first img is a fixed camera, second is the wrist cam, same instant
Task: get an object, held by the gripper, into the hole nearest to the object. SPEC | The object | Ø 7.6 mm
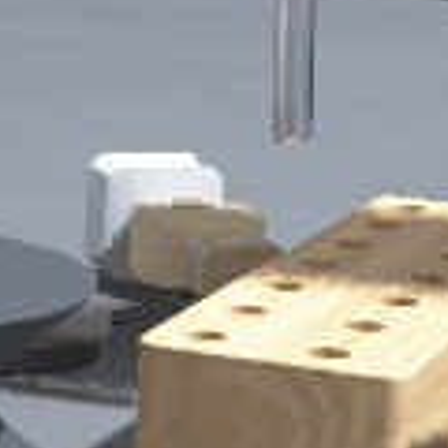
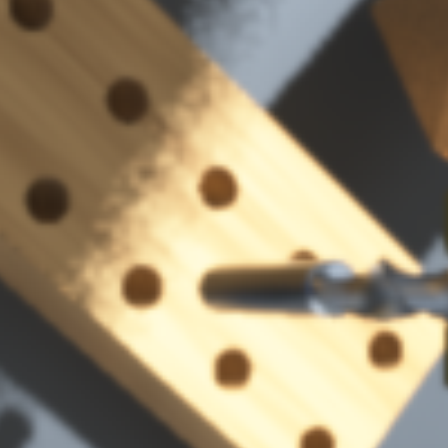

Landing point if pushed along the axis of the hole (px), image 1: [283, 286]
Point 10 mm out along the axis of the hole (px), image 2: [167, 287]
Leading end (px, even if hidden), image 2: [219, 288]
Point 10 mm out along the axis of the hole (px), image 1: [287, 235]
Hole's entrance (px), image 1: [283, 286]
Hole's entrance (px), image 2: [142, 287]
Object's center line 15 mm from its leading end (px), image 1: [294, 62]
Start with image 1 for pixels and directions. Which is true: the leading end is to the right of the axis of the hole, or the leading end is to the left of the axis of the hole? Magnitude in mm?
0 mm
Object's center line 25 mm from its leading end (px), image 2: [286, 289]
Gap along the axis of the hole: 28 mm
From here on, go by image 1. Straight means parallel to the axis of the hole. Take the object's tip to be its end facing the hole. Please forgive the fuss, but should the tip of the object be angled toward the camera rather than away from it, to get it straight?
No
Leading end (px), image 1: [292, 141]
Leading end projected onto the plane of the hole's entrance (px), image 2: [142, 288]
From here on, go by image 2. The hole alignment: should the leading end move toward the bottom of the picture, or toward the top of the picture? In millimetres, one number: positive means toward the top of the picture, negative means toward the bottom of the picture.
0
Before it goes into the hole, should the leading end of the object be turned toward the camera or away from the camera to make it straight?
toward
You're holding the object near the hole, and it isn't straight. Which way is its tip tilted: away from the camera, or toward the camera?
away
